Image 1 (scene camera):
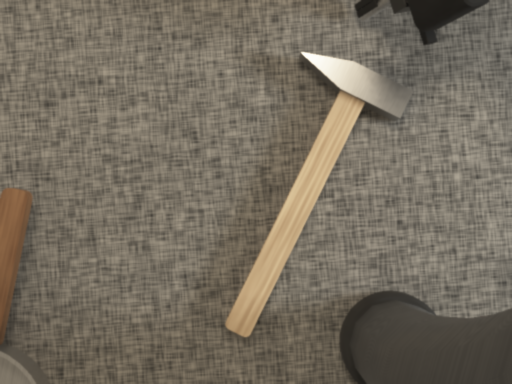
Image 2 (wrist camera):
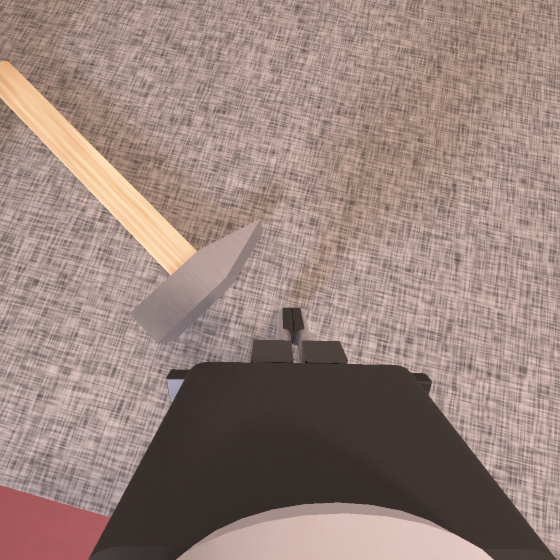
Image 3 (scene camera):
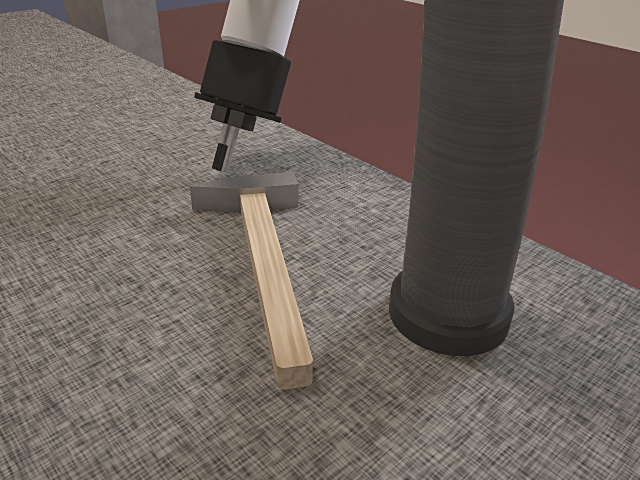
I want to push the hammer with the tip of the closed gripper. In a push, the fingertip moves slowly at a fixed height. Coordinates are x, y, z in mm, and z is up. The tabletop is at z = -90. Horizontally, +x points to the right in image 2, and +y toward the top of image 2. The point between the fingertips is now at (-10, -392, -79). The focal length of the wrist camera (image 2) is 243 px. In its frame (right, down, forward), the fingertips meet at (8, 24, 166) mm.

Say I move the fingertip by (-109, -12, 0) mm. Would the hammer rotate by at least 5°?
Yes

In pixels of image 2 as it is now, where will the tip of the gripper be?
(128, 332)

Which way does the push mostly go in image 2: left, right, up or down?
left

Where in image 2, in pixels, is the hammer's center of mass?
(184, 268)

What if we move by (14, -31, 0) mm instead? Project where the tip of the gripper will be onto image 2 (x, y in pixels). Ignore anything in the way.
(313, 361)

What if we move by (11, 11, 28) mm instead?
(312, 294)

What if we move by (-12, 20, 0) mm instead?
(273, 286)

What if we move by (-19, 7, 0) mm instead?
(263, 304)
